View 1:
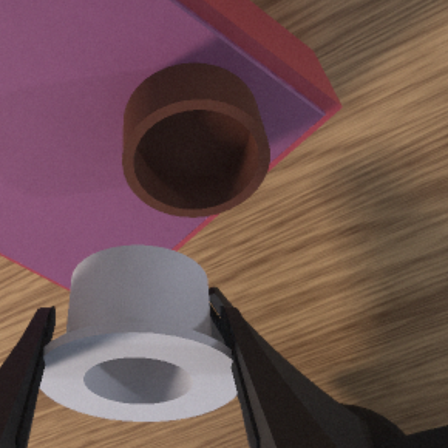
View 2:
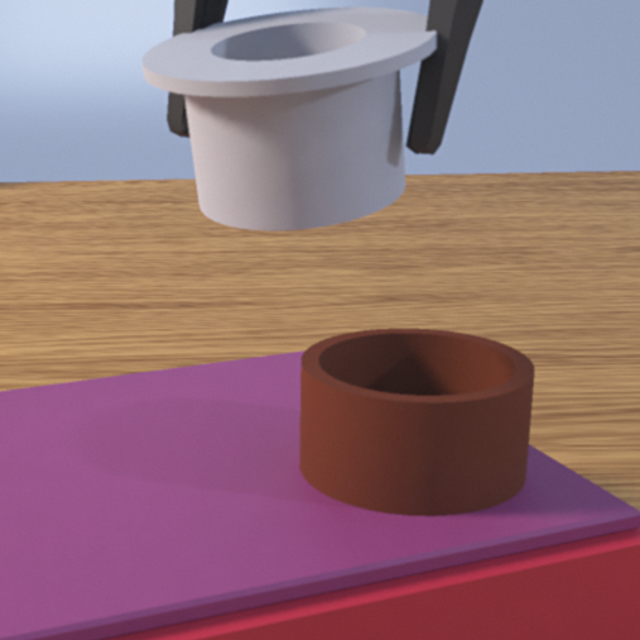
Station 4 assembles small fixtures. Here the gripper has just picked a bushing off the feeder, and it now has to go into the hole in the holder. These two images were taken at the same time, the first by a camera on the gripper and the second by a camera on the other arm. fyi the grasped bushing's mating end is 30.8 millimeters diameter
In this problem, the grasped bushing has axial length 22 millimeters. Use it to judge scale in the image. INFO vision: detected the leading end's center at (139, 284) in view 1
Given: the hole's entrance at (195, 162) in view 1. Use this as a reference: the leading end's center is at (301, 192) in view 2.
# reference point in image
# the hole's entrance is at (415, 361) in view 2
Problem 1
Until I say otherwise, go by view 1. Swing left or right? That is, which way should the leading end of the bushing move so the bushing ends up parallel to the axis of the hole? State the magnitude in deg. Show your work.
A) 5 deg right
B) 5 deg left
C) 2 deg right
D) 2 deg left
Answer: Leading end at (139, 284)
20 mm back along its center line: (138, 370)
If it were straight, that would be at (140, 360)
The difference has a component of 3.3 px left
At about 4.96 px/mm, that's 3.3 / 4.96 = 0.7 mm
Its rear end leans asin(0.7 / 20) = 2° that way, so its leading end points right
So: D
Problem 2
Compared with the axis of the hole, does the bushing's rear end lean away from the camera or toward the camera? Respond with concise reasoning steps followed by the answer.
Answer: Leading end at (139, 284)
20 mm back along its center line: (138, 370)
If it were straight, that would be at (140, 360)
The difference has a component of 11.0 px away from the camera
At about 3.06 px/mm, that's 11.0 / 3.06 = 3.6 mm
Its rear end leans asin(3.6 / 20) = 10° that way, so its leading end points toward the camera
So: Away
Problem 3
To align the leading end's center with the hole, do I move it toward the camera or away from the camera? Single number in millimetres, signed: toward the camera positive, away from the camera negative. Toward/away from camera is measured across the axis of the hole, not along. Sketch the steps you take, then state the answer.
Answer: View 1: leading end at (139, 284), hole at (195, 162)
View 2: leading end at (301, 192), hole at (415, 361)
Let g be the gap along the axis, d the offset away from view 1's camera, and s the offset to the right in view 1
s ≈ -15.2 mm
In view 1 it looks 25.7 mm out along the axis: 0.61 g + 0.79 d + 0.06 s = 25.7
In view 2 it looks 24.6 mm out along the axis: 0.95 g - 0.3 d - 0.09 s = 24.6
Solving: g = 28.2 mm, d = 11.9 mm
So: 11.9
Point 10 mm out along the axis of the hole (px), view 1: (199, 187)
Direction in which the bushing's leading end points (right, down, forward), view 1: [0.04, -0.71, 0.70]
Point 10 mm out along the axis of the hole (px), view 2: (418, 301)
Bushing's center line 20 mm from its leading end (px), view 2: (289, 58)
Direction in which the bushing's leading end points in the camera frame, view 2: [0.12, 0.88, 0.45]
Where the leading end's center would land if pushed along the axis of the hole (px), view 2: (299, 371)
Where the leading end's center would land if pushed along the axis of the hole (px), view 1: (138, 202)
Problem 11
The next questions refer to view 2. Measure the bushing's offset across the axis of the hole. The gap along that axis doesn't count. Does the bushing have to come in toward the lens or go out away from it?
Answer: out
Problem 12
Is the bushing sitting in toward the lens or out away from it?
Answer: in
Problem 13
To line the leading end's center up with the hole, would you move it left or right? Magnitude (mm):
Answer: Right, 18.3 mm
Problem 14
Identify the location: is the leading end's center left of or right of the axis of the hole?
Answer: Left
